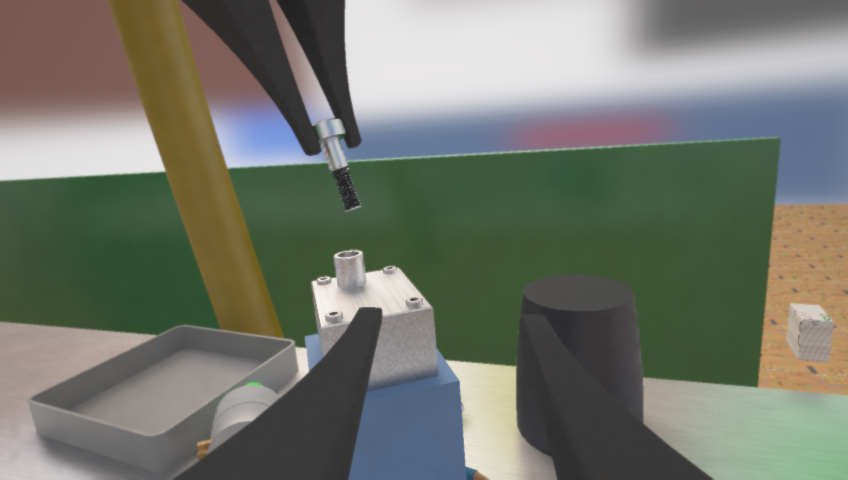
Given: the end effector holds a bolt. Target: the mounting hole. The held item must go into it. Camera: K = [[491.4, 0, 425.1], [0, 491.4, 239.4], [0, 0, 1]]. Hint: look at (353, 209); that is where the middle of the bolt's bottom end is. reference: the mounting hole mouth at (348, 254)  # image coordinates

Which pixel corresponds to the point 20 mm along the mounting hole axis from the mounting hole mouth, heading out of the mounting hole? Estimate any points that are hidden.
(342, 207)
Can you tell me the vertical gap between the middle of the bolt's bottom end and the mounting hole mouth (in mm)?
18.5
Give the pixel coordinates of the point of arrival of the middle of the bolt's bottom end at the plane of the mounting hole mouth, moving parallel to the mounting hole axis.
(358, 252)
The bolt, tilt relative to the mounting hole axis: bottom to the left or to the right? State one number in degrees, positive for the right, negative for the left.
+12
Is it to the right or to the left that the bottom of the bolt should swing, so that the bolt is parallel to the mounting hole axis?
left
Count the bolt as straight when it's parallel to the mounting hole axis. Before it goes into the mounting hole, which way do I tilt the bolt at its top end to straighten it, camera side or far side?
Camera side
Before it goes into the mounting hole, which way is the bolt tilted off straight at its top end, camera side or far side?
Far side
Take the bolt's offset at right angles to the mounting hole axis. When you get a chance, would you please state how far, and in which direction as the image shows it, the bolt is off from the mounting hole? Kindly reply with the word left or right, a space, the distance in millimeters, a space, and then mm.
right 4.4 mm
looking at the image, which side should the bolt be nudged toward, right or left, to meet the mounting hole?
left
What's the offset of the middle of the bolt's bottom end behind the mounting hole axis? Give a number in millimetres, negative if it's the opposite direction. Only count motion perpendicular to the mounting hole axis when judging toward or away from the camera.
+1.4
